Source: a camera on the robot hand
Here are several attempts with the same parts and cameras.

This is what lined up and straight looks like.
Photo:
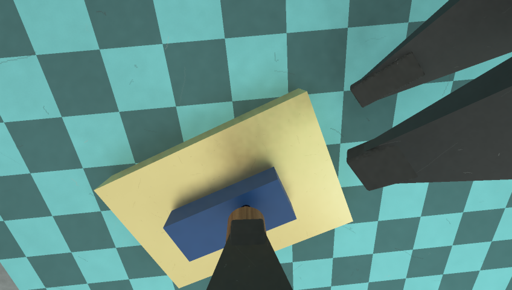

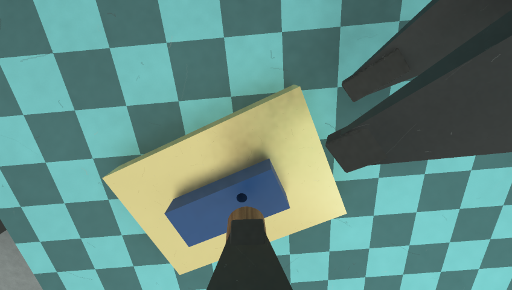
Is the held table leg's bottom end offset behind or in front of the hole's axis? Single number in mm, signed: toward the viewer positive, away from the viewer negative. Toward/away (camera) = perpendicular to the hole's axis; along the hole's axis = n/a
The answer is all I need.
-2.2
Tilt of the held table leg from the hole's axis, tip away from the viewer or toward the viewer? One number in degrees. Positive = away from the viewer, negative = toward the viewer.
0
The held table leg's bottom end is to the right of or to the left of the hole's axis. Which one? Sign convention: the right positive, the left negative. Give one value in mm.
3.2
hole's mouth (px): (241, 197)
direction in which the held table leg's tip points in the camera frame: [-0.05, -0.35, 0.94]
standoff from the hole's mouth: 9.7 mm
